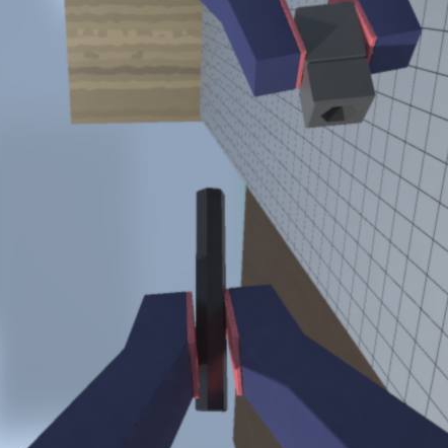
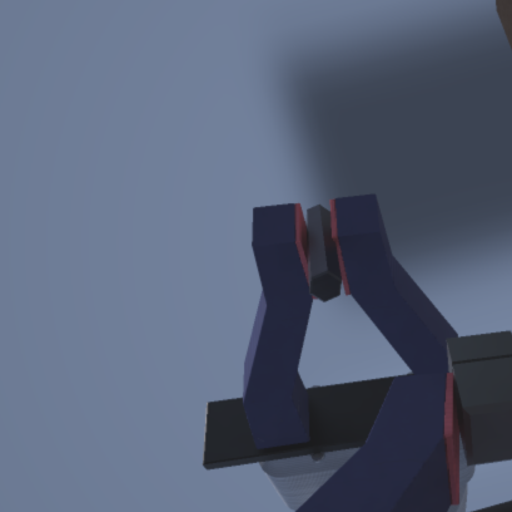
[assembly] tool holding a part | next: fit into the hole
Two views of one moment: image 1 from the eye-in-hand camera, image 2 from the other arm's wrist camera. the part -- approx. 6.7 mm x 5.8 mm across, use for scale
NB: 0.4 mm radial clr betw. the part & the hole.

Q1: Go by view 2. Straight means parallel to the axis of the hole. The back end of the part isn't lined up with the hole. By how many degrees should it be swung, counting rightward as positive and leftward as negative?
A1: +5°
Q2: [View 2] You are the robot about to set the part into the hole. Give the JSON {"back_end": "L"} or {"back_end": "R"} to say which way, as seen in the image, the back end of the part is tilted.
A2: {"back_end": "L"}
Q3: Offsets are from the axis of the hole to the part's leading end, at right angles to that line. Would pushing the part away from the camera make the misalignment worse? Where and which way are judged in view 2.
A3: No
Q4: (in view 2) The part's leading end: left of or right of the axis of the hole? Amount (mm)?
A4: 27 mm left
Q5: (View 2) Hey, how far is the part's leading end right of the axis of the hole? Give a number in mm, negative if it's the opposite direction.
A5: -27
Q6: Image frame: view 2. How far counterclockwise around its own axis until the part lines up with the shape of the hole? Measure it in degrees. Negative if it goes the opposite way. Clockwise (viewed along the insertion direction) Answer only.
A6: 17
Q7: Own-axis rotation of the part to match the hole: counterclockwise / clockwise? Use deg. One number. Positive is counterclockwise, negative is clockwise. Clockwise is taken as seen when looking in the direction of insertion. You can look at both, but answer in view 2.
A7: 17
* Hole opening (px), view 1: (339, 113)
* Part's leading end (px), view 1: (210, 191)
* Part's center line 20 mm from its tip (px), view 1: (210, 279)
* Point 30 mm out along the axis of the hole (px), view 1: (367, 256)
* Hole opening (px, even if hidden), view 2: (480, 359)
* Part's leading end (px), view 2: (325, 287)
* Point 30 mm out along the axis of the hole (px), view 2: (459, 294)
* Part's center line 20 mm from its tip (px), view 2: (321, 251)
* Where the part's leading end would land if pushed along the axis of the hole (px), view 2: (323, 307)
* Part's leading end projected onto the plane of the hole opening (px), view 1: (206, 155)
